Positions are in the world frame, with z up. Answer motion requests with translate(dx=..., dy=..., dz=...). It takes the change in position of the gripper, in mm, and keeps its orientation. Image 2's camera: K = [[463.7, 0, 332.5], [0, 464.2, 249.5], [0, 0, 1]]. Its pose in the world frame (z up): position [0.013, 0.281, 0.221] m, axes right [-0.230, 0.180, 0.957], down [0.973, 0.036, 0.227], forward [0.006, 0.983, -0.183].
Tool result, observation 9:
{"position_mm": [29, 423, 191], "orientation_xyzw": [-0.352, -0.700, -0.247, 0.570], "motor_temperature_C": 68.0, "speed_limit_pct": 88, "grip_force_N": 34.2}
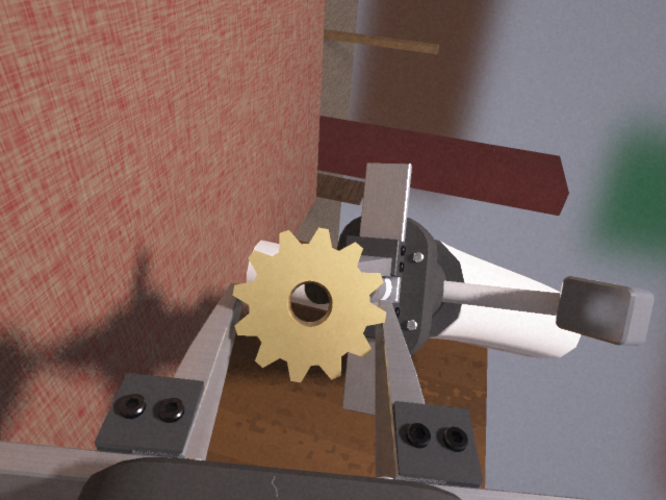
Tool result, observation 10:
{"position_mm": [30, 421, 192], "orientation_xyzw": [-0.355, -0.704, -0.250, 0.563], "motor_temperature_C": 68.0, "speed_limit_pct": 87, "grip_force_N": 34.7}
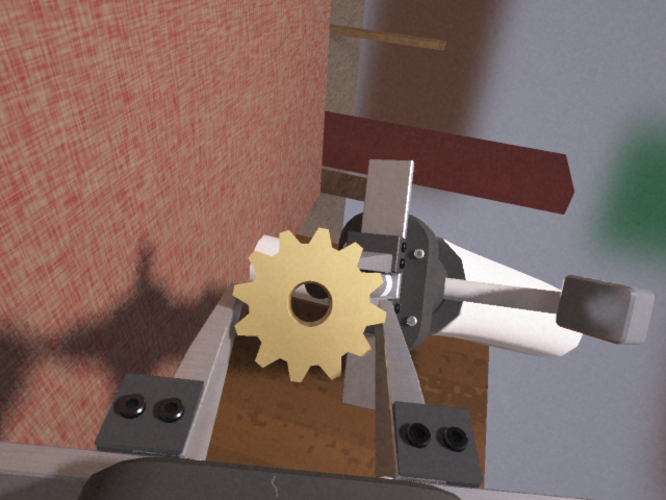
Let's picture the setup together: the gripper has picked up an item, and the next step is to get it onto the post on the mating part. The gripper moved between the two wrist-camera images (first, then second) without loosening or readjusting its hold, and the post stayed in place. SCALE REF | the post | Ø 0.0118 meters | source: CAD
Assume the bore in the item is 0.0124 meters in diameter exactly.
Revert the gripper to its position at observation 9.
translate(dx=-1, dy=2, dz=-1)
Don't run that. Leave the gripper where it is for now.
translate(dx=0, dy=0, dz=0)
